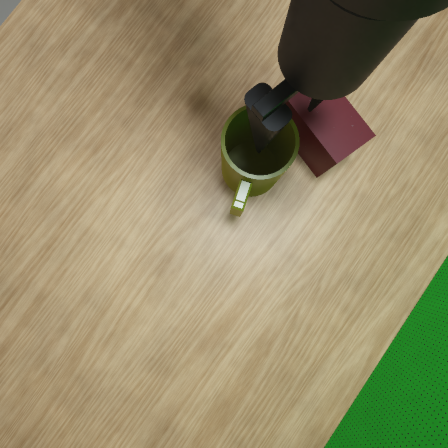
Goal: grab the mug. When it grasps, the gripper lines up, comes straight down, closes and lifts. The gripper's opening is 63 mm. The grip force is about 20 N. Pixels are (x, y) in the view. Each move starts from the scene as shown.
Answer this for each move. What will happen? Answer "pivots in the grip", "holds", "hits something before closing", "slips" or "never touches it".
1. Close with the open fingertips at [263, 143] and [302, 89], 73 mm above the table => holds
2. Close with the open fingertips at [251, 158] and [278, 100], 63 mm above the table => holds
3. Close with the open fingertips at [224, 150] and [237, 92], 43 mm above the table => hits something before closing
